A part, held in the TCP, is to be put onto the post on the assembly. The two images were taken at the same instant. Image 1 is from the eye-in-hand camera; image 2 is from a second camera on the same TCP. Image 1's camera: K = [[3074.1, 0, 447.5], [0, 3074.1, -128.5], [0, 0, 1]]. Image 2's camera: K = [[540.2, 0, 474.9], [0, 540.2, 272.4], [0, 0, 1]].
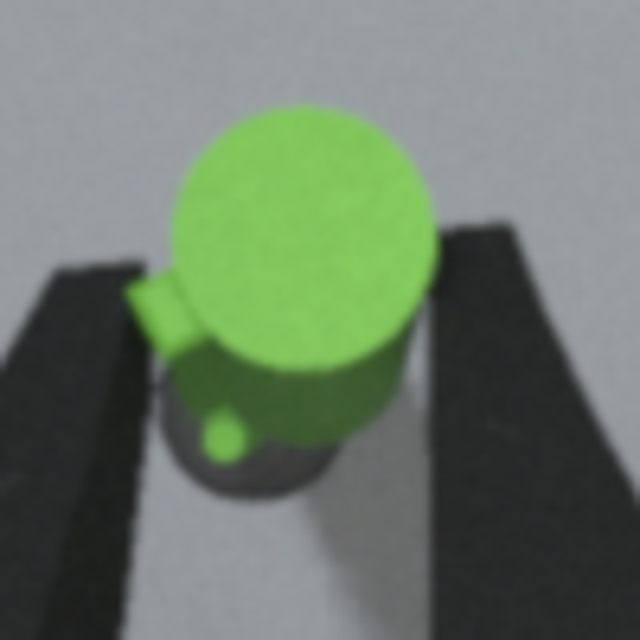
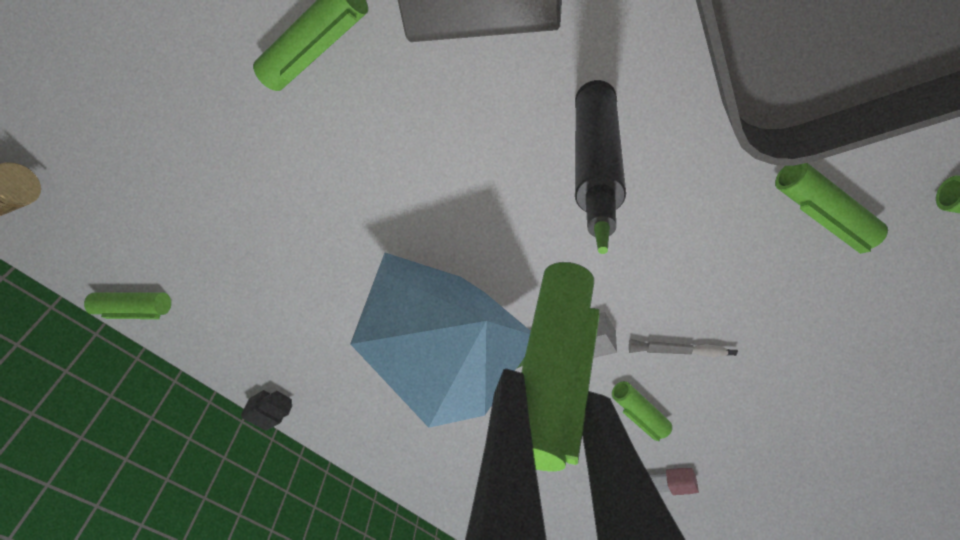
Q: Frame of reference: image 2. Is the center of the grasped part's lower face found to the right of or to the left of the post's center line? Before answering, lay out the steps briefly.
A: Leading end at (568, 277), post at (602, 250)
Gap along the axis ≈ 6.3 mm
Pushed straight on, it lands at (569, 259)
Its miss has a component of 33.8 px left
Scale that way ≈ 3.99 px/mm
Offset = 33.8 / 3.99 = 8.5 mm
=> left

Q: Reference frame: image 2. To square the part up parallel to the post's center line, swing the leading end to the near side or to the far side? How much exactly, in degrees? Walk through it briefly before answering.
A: If it were straight, the part would be seen about 45° from end-on
It's seen about 54° from end-on
Its rear end leans 54 - 45 = 9° to the far side, so its leading end points to the near side
=> 9° to the far side

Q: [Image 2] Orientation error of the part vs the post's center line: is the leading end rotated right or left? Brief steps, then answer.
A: Leading end at (568, 277)
30 mm back along its center line: (548, 385)
If it were straight, that would be at (567, 376)
The difference has a component of 20.0 px left
At about 4.68 px/mm, that's 20.0 / 4.68 = 4.3 mm
Its rear end leans asin(4.3 / 30) = 8° that way, so its leading end points right
=> right

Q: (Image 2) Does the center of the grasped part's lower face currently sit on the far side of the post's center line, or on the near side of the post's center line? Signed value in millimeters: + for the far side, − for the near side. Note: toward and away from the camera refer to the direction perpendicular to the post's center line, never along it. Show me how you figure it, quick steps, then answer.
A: Leading end at (568, 277), post at (602, 250)
Gap along the axis ≈ 6.3 mm
Pushed straight on, it lands at (569, 259)
Its miss has a component of 8.6 px to the far side
Scale that way ≈ 2.88 px/mm
Offset = 8.6 / 2.88 = 3.0 mm
=> +3.0
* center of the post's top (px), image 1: (224, 441)
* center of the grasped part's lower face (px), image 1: (309, 344)
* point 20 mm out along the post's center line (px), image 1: (194, 481)
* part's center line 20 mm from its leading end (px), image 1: (307, 305)
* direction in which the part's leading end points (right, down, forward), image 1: [-0.04, 0.26, 0.96]
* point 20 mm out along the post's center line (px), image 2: (605, 309)
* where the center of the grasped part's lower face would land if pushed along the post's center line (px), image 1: (315, 336)

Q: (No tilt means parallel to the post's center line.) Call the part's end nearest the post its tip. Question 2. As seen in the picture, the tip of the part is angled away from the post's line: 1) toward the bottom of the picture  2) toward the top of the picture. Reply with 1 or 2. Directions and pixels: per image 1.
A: 1

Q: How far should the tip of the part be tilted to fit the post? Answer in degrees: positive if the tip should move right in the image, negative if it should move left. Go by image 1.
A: +3°
